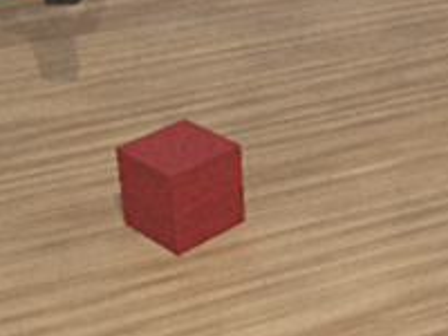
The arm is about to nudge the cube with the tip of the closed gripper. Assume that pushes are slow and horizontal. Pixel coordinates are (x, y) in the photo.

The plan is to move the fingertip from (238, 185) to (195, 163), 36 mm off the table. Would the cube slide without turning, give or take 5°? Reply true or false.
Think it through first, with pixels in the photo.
In the photo, it goes mostly left.
The center of mass is at (181, 185). Projected to the push's height, it's at (178, 155).
The push's line passes through the center of mass.
Pushing left, through the center of mass, slides it with almost no turn.
Answer: true
